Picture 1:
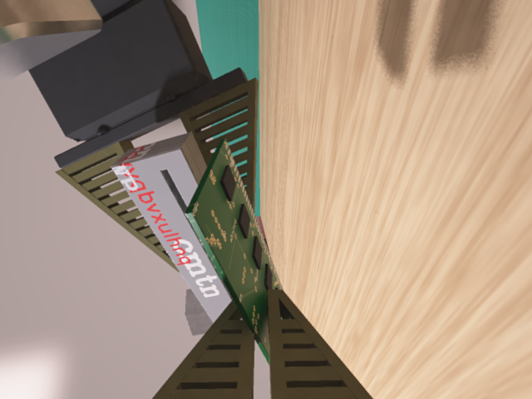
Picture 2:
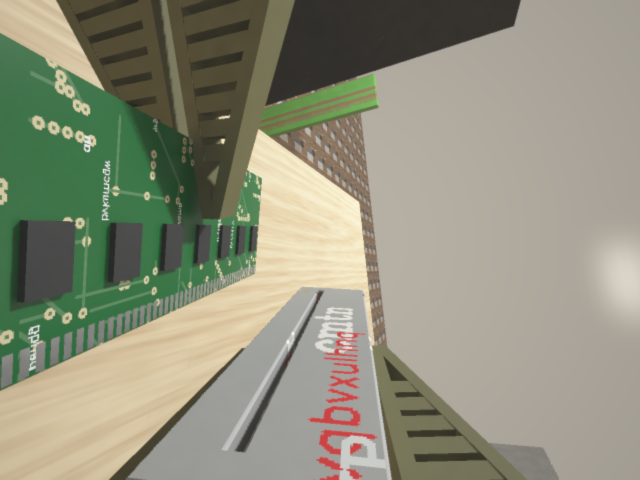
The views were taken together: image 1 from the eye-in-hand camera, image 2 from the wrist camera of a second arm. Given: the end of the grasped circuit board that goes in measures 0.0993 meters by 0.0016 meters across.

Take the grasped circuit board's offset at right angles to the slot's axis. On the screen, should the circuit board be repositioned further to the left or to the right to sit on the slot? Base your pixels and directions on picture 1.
It should be repositioned further to the left.

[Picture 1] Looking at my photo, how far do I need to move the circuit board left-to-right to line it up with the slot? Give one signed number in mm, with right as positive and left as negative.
-21.6 mm

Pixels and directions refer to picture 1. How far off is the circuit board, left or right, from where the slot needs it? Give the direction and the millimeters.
21.6 mm right

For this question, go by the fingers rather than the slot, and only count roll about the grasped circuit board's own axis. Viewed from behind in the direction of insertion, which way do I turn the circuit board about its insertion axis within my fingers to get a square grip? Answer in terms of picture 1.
Clockwise

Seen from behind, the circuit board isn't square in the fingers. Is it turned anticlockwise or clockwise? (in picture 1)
anticlockwise

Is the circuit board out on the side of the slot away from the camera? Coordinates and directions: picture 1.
No

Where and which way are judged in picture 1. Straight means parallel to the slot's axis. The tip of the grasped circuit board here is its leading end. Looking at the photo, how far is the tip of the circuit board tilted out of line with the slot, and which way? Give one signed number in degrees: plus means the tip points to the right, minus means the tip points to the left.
2.5°
